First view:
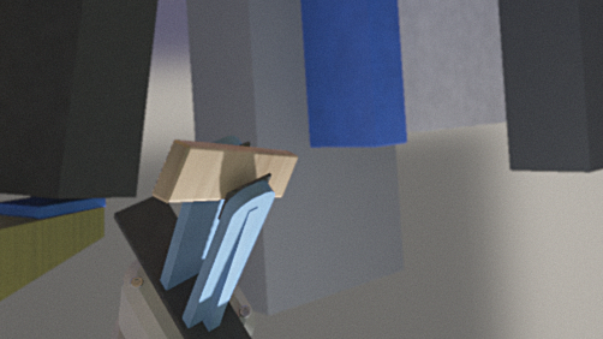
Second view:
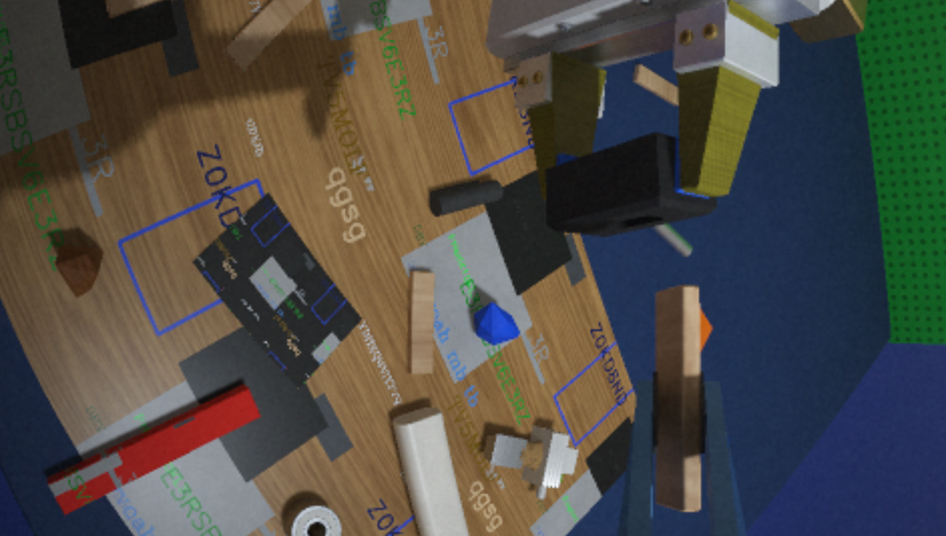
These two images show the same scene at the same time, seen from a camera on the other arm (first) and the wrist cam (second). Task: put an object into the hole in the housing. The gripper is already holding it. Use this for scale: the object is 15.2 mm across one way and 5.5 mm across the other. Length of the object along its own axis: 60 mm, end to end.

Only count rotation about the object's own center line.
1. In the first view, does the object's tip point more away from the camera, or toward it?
Toward

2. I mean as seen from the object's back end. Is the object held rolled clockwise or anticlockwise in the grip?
Clockwise
